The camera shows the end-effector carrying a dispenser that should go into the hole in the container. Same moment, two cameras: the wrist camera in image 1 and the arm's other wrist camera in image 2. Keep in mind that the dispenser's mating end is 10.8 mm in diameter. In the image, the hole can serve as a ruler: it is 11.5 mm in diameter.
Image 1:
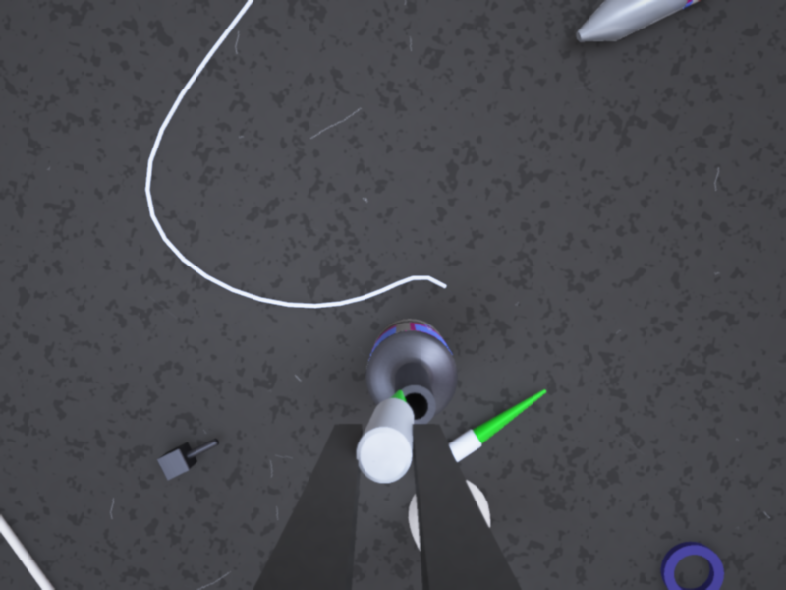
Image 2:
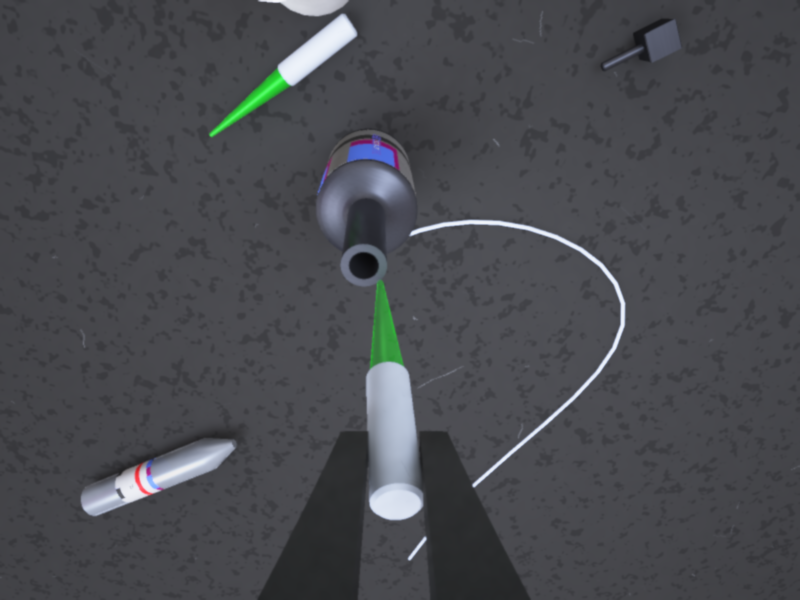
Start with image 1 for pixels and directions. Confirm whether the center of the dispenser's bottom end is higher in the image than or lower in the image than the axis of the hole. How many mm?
Higher, 6.0 mm
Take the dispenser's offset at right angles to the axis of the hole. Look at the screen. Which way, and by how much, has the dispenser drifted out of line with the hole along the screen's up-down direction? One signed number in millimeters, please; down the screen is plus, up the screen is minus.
-6.0 mm
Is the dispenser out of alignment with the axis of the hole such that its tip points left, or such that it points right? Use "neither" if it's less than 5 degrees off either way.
neither
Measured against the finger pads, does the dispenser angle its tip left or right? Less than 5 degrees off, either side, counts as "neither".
neither
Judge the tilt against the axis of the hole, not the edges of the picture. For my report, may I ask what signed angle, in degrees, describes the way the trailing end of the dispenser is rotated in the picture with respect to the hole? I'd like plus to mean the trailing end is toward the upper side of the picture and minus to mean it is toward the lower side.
+5°
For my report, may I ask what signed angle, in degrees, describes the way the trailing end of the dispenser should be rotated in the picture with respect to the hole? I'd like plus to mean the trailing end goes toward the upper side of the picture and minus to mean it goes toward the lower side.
-5°
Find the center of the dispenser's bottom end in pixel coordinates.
[399, 392]
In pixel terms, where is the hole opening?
[414, 406]
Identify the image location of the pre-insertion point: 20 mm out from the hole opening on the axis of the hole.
[415, 419]
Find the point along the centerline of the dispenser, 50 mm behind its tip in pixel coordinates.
[394, 415]
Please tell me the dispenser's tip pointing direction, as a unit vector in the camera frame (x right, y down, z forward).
[0.06, 0.04, 1.00]
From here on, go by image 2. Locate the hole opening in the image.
[363, 265]
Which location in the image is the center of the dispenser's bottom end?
[380, 282]
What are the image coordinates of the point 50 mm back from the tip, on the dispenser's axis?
[386, 367]
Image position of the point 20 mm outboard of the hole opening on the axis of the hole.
[362, 289]
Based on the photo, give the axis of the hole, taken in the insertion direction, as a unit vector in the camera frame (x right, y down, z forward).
[-0.03, -0.47, 0.88]
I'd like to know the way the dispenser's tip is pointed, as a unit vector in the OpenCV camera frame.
[-0.06, -0.54, 0.84]
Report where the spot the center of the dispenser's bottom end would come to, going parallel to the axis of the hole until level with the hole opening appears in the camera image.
[380, 279]
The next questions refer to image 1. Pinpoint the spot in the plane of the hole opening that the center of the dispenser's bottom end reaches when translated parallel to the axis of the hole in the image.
[400, 391]
